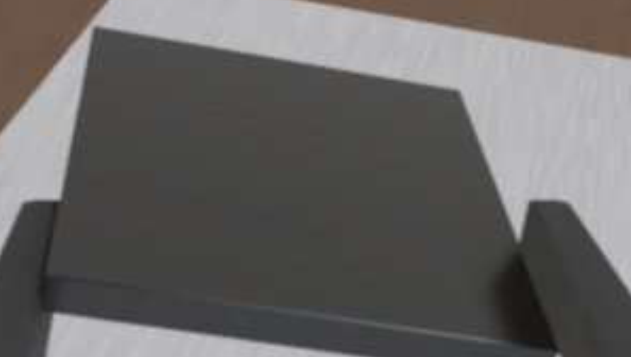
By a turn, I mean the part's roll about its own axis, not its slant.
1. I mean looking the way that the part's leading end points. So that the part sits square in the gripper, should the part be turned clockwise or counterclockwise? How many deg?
counterclockwise, 11°
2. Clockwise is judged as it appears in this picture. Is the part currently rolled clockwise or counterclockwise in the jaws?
clockwise
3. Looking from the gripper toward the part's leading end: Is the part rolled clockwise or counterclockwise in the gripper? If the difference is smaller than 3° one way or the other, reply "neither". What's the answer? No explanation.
clockwise
